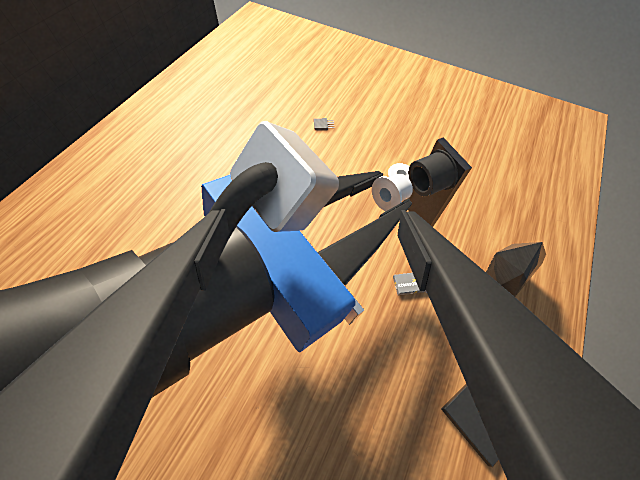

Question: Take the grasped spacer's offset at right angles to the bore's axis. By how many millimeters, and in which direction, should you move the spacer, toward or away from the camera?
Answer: 4.1 mm away from the camera
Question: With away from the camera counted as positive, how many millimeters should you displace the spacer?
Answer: 4.1 mm
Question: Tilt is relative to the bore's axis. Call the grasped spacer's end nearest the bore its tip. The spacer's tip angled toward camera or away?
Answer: away
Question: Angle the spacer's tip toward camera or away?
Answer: toward
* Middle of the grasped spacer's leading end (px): [401, 186]
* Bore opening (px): [419, 179]
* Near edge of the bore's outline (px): [427, 176]
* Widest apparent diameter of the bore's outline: 26 px
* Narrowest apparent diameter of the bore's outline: 15 px
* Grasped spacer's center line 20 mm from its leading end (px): [386, 194]
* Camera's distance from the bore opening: 31.5 cm
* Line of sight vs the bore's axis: 56 degrees
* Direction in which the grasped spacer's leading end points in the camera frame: [0.77, -0.40, 0.50]
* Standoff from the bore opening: 22.2 mm
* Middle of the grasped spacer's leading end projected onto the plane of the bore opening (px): [422, 178]
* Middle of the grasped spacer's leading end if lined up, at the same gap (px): [399, 187]
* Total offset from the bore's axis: 4.1 mm
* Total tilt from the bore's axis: 16 degrees
